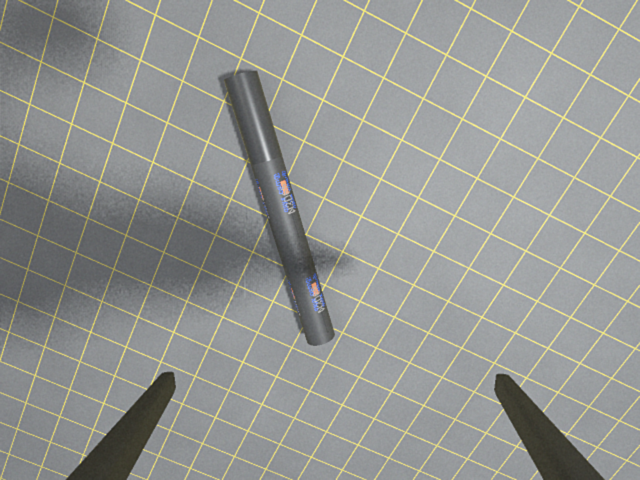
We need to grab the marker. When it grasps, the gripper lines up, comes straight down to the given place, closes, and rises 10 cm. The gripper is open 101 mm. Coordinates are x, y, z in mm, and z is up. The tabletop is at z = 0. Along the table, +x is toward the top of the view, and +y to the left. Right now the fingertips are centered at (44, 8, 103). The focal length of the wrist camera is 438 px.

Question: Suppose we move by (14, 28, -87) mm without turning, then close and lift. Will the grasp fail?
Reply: Yes
